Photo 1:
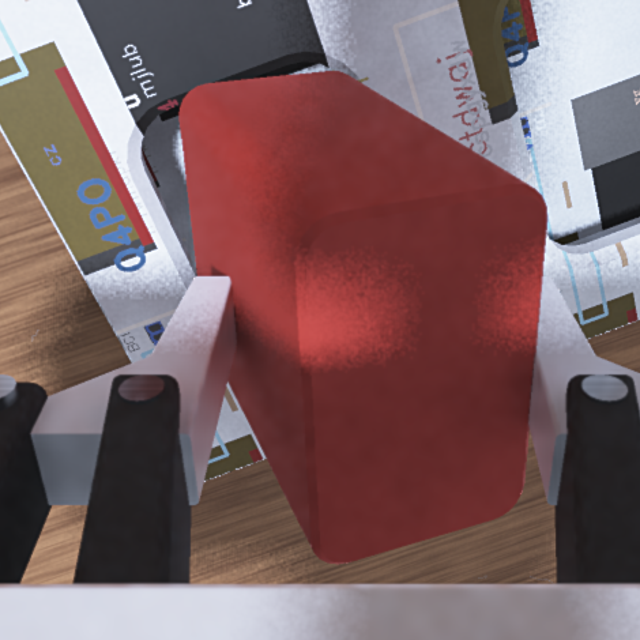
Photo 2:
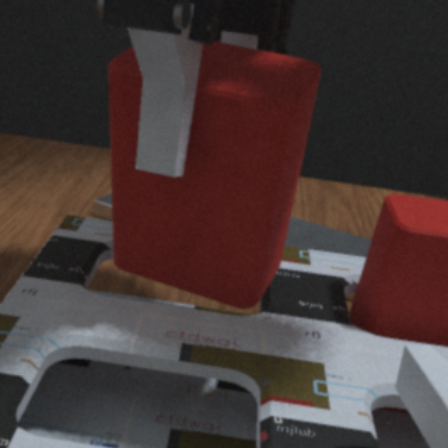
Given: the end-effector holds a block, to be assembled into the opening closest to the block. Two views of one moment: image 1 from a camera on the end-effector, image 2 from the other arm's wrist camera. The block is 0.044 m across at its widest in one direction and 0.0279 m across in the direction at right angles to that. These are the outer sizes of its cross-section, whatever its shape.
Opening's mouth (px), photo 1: (288,233)
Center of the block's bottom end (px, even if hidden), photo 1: (278,215)
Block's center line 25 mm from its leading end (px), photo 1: (332,278)
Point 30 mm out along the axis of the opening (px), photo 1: (311,323)
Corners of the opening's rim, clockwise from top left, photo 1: (122,130), (338,49), (427,319), (246,386)
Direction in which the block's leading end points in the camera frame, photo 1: [-0.38, -0.44, 0.81]
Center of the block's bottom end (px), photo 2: (197,263)
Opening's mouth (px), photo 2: (177,274)
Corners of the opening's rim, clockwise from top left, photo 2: (105,239), (263,262), (262,315), (78,288)
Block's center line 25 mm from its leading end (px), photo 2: (204,185)
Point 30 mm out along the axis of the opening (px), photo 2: (189,172)
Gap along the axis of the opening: 4 mm
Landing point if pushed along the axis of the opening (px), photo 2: (195,276)
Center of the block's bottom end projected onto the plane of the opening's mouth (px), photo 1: (275,205)
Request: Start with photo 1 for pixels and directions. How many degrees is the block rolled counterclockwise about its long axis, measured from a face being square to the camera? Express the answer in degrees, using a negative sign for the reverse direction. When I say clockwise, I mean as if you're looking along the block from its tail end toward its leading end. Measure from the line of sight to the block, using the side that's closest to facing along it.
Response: -34
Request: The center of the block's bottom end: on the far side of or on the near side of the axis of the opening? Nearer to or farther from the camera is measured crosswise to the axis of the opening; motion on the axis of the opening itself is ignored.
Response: Near side
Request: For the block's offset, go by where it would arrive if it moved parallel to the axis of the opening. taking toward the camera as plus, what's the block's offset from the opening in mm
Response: +5 mm
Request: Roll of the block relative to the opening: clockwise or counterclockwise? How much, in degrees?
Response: Clockwise, 17 degrees
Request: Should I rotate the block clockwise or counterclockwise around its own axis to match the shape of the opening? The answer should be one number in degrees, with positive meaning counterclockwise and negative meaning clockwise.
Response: 17
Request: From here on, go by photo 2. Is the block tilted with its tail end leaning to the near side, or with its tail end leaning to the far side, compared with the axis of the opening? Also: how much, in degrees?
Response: Near side, 11 degrees
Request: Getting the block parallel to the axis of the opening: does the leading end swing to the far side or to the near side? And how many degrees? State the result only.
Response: Near side, 11 degrees
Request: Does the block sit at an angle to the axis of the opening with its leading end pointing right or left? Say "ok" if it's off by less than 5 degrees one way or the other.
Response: ok
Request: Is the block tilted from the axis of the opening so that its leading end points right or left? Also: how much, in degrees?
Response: Right, 2 degrees
